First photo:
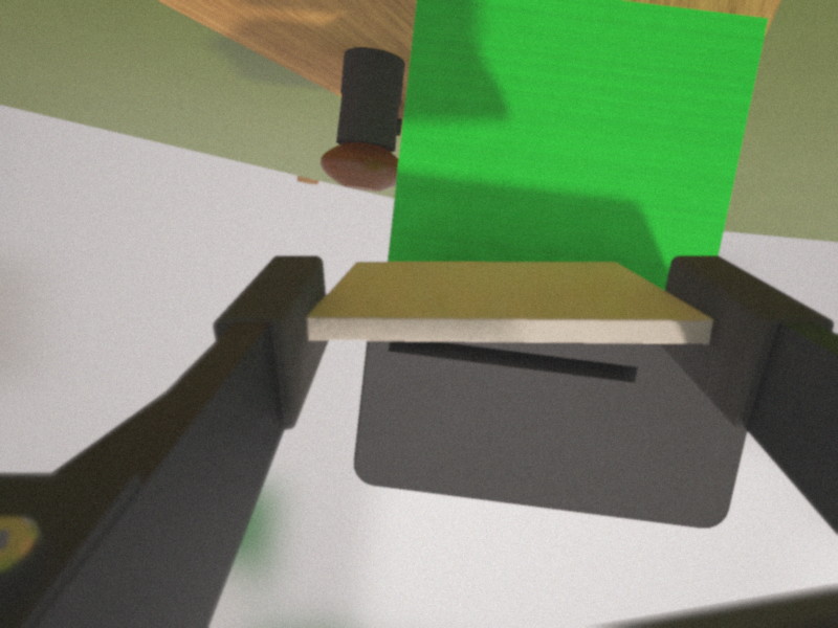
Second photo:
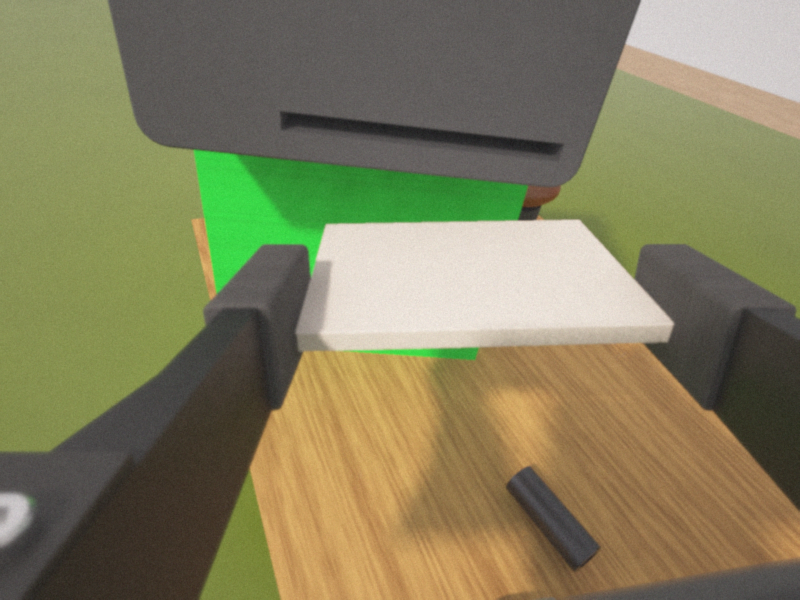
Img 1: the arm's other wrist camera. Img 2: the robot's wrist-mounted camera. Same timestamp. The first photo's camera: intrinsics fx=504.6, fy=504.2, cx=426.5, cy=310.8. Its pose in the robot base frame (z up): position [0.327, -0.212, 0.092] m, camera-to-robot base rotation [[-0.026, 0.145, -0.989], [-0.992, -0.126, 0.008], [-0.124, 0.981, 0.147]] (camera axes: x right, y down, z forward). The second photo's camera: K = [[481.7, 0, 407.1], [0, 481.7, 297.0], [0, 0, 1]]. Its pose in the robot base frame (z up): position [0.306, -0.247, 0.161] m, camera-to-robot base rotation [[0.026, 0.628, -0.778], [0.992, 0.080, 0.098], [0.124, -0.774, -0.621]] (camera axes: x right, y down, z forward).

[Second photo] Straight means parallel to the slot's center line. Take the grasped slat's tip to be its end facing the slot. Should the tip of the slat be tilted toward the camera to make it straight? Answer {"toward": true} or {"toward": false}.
{"toward": true}
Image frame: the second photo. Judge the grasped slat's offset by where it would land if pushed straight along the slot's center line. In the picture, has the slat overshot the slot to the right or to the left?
It has overshot to the right.
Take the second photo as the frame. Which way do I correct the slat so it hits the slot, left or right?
left
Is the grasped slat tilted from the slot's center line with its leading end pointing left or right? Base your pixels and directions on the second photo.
left
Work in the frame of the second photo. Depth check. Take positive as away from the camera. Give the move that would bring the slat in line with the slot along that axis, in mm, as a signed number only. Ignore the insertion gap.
-24.7
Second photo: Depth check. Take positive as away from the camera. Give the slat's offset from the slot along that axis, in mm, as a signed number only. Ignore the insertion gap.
+24.7
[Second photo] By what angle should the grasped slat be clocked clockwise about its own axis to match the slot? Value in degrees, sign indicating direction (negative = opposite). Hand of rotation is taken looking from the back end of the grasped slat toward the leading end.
7
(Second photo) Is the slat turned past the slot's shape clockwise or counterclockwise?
counterclockwise
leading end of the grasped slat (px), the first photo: x=484, y=269
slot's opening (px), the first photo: x=512, y=359
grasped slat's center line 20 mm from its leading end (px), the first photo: x=491, y=288
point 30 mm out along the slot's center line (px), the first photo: x=533, y=394
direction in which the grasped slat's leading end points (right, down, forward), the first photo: [0.04, -0.28, 0.96]
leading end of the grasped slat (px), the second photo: x=453, y=229
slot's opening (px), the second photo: x=425, y=137
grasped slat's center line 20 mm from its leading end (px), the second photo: x=463, y=264
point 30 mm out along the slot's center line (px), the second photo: x=434, y=198
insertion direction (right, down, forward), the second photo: [-0.03, -0.63, 0.78]
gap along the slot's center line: 1.5 mm
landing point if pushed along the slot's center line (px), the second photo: x=452, y=226
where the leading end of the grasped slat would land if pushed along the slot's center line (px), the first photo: x=484, y=269
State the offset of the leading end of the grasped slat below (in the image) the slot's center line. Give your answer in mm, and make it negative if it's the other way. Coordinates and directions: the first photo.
-23.6
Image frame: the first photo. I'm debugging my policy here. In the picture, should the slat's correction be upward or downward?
Downward
